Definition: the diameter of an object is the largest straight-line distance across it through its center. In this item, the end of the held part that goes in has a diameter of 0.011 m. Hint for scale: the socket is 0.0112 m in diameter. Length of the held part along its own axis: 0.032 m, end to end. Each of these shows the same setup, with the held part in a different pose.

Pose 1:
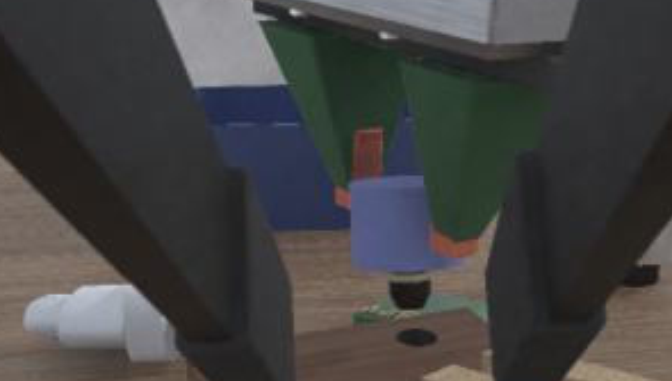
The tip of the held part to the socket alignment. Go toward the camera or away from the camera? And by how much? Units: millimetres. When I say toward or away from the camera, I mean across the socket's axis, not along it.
away, 1.2 mm
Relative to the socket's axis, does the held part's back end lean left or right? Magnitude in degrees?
left, 4 degrees
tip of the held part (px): [410, 307]
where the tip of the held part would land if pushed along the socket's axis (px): [409, 339]
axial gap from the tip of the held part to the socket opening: 9.0 mm

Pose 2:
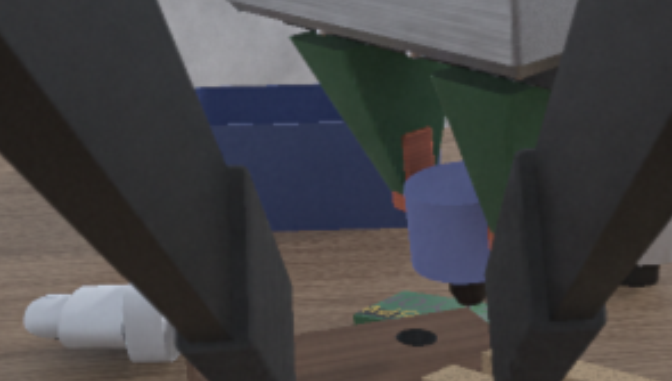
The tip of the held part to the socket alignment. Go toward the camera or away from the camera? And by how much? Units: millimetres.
away, 0.2 mm
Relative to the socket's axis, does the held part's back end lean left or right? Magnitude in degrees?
left, 7 degrees
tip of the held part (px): [470, 299]
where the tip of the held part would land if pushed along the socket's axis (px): [468, 340]
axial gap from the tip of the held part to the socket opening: 11.5 mm
